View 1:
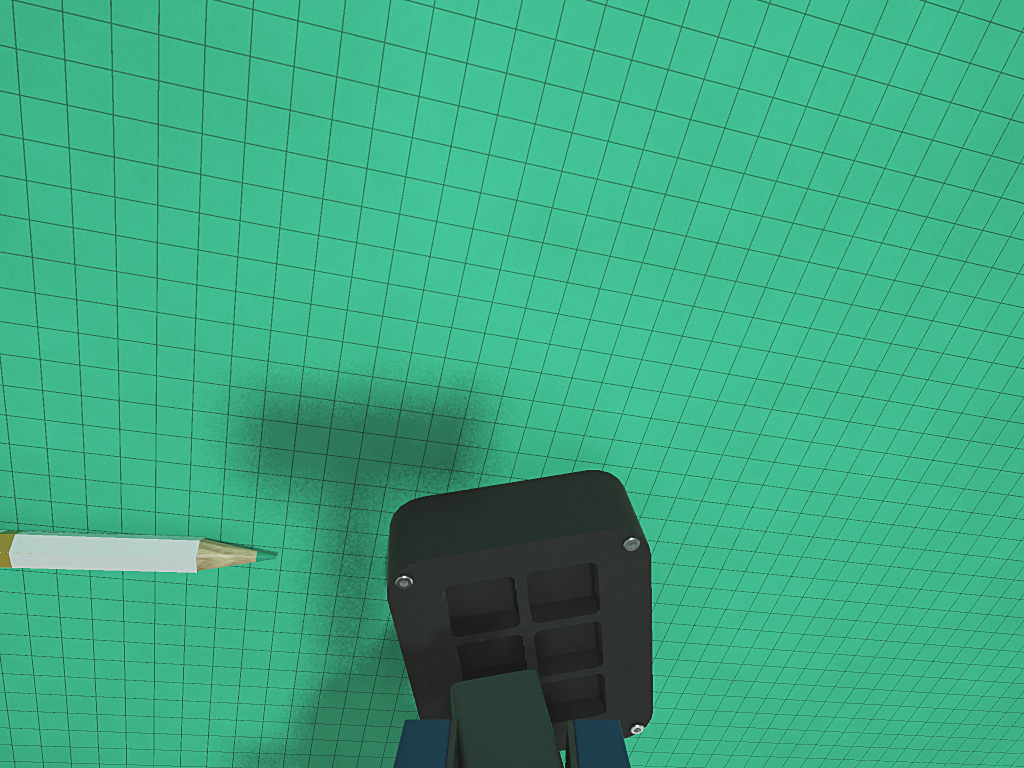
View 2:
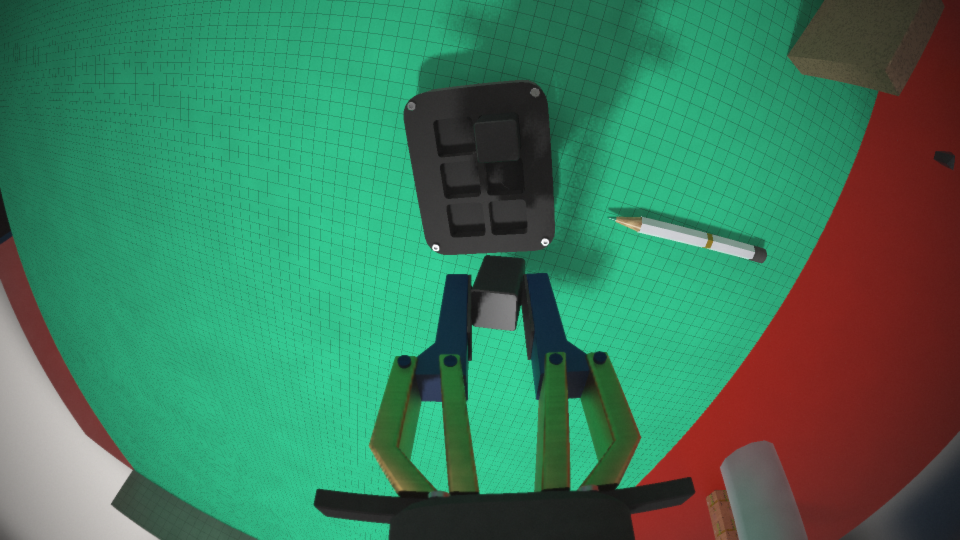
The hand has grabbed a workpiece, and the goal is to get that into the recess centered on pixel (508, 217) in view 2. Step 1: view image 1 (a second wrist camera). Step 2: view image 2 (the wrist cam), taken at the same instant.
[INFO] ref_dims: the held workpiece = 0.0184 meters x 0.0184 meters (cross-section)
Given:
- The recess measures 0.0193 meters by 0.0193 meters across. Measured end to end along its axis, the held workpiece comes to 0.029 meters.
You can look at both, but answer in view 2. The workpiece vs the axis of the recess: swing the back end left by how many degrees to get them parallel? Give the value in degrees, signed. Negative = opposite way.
-5

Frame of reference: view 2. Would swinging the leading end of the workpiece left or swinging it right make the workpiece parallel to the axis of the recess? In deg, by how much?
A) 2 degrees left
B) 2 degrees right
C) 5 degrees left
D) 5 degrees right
C

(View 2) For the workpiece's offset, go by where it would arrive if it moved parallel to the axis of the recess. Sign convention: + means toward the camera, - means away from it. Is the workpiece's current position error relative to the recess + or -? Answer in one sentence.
The error is -.

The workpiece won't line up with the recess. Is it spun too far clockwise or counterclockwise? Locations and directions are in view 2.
It's spun 6° too far clockwise.

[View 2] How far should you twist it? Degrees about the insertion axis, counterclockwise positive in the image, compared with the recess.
+6
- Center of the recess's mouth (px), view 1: [482, 607]
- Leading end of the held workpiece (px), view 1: [494, 703]
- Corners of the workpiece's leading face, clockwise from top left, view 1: [452, 682], [534, 668], [533, 721], [455, 736]
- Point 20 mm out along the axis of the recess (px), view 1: [489, 669]
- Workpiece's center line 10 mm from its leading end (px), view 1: [503, 745]
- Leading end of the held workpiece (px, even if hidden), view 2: [504, 273]
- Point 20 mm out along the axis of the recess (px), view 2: [506, 233]
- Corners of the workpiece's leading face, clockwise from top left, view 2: [485, 255], [524, 258], [522, 291], [485, 288]
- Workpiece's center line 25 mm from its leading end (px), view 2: [495, 306]
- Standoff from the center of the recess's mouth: 38 mm
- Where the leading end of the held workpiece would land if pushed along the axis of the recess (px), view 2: [508, 237]
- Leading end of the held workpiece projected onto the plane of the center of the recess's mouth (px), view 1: [479, 575]
